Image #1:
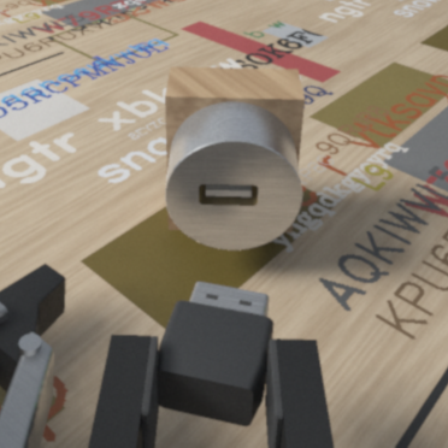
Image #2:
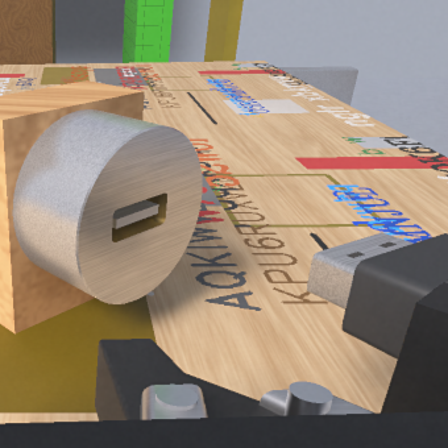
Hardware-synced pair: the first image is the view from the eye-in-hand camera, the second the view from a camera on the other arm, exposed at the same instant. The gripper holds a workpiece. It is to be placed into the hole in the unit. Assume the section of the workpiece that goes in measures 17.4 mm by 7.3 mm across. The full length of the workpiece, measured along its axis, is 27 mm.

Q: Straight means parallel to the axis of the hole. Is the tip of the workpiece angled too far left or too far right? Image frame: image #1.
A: Too far right
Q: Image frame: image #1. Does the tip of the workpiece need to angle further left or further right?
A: Further left
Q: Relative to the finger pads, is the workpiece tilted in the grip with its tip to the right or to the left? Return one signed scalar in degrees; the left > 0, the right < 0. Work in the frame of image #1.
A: -12.1
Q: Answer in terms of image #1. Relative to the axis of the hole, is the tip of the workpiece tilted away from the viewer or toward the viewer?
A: Away
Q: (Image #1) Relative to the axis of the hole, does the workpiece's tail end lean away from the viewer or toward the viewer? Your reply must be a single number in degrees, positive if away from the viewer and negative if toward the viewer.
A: -2.9
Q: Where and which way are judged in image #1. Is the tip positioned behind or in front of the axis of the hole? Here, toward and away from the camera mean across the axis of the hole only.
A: In front
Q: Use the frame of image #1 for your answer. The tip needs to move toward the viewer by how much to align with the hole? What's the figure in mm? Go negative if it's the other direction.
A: -5.7
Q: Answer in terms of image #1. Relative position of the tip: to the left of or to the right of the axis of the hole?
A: Right
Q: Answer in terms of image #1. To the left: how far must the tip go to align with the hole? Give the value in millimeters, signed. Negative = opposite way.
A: +0.7
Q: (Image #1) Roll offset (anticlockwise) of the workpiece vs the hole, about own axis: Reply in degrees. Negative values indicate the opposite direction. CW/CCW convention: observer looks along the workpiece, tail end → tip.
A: 0.0
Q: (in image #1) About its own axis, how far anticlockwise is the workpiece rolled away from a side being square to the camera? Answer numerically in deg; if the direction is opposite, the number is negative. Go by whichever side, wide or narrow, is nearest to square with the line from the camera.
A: +9.8
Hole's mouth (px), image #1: [228, 195]
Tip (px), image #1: [231, 298]
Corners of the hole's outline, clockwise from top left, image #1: [198, 183], [258, 185], [257, 206], [198, 204]
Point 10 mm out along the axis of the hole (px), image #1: [228, 216]
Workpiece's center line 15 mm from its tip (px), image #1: [217, 349]
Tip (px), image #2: [344, 261]
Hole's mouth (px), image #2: [140, 217]
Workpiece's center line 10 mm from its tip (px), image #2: [399, 283]
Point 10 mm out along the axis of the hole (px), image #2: [174, 230]
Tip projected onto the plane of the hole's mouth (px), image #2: [143, 192]
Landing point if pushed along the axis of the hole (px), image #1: [230, 179]
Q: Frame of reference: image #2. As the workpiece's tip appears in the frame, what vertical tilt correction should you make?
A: Tip tilted down
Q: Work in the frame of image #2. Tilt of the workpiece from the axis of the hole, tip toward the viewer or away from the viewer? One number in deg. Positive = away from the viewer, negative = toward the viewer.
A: +12.0
